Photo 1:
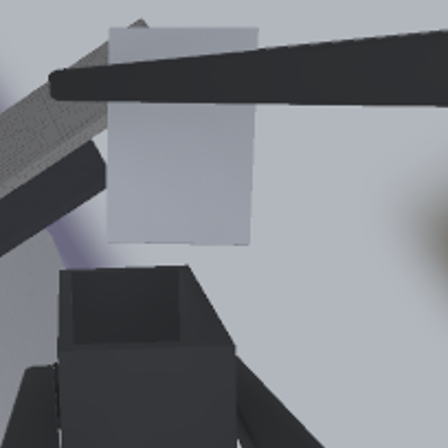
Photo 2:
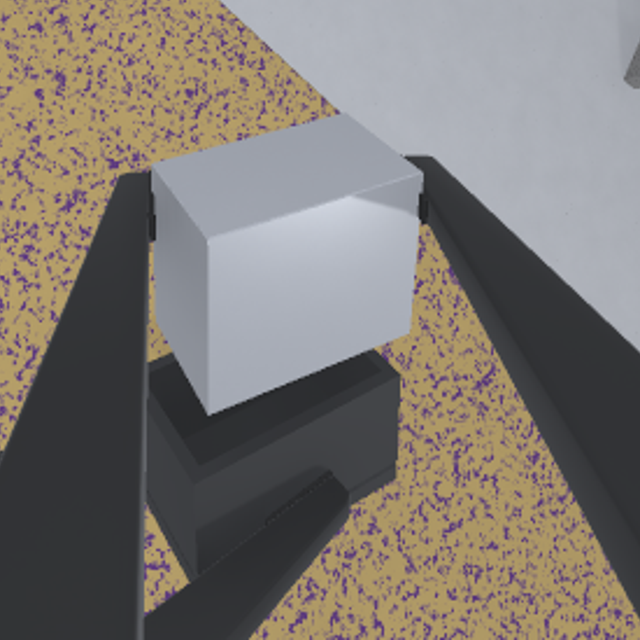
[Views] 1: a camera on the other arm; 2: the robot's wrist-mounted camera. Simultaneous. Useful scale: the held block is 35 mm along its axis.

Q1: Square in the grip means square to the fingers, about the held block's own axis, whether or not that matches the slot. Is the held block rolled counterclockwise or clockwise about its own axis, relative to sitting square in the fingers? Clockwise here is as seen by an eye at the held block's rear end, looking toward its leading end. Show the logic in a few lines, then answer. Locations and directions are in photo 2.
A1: Across its leading end, its midline runs from [180, 366] to [371, 294]
Square in the fingers, that would run from [170, 332] to [390, 323]
So it's rolled about 22° counterclockwise
Answer: Counterclockwise

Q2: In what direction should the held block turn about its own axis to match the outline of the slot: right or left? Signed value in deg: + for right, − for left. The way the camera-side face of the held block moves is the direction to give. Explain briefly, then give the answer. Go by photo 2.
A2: Across its leading end, its midline runs from [180, 366] to [371, 294]
Matched to the slot, that would run from [184, 372] to [366, 289]
So it's rolled about 4° left
Answer: 4

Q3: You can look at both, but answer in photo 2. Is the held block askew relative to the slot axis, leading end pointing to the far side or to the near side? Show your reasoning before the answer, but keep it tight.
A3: Leading end at [281, 328]
30 mm back along its center line: [285, 189]
If it were straight, that would be at [280, 185]
The difference has a component of 3.6 px to the near side
At about 3.15 px/mm, that's 3.6 / 3.15 = 1.1 mm
Its rear end leans asin(1.1 / 30) = 2° that way, so its leading end points to the far side
Answer: Far side

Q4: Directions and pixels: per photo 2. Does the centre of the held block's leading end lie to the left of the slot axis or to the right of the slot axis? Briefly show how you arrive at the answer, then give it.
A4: Leading end at [281, 328], slot at [261, 373]
Gap along the axis ≈ 16.3 mm
Pushed straight in, it lands at [281, 399]
Its miss has a component of 19.7 px right
Scale that way ≈ 5.11 px/mm
Offset = 19.7 / 5.11 = 3.9 mm
Answer: Right

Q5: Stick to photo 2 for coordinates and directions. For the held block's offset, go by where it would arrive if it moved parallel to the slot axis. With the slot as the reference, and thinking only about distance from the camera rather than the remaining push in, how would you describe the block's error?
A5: Closer to the camera than the target

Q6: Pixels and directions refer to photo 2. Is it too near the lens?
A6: Yes

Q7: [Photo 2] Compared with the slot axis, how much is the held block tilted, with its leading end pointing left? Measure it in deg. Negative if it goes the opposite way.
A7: 1

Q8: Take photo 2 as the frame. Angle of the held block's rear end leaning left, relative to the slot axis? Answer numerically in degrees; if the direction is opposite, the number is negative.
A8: -1
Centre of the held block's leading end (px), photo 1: [169, 217]
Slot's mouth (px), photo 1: [133, 301]
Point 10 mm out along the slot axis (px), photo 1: [131, 251]
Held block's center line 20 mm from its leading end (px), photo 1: [172, 111]
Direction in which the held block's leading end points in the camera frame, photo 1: [0.00, 0.99, 0.15]
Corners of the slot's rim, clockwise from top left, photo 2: [141, 376], [310, 300], [382, 370], [199, 466]
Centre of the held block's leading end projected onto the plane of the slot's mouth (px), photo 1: [171, 300]

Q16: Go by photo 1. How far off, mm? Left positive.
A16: -7.3 mm
